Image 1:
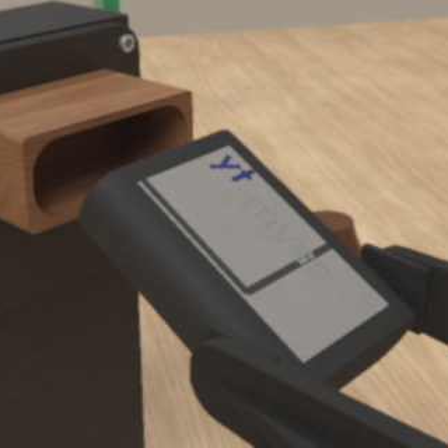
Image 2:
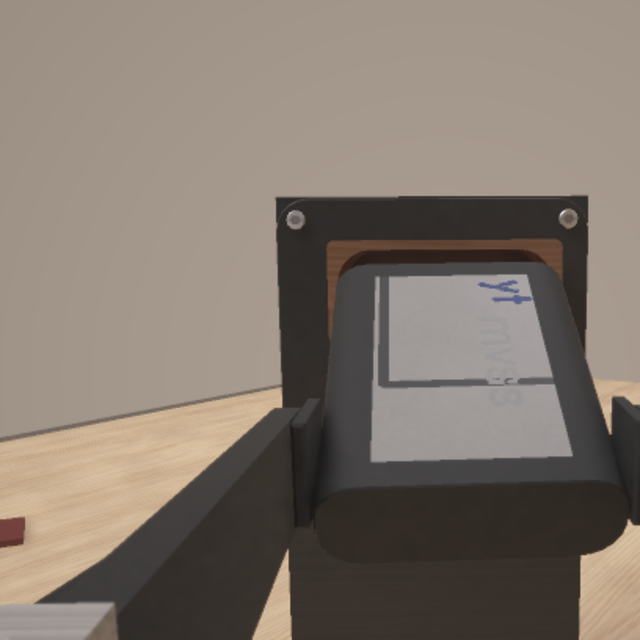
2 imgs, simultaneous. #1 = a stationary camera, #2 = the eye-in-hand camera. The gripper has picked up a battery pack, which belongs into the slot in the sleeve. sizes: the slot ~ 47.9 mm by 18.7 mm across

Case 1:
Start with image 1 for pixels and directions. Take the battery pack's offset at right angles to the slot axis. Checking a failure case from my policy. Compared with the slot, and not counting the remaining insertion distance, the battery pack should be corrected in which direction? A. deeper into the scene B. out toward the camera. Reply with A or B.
B
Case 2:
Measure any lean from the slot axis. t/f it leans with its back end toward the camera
false
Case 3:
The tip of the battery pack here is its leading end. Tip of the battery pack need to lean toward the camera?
No
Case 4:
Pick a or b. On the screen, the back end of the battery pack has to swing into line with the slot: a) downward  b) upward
b
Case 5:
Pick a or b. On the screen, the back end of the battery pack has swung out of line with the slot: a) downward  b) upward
a
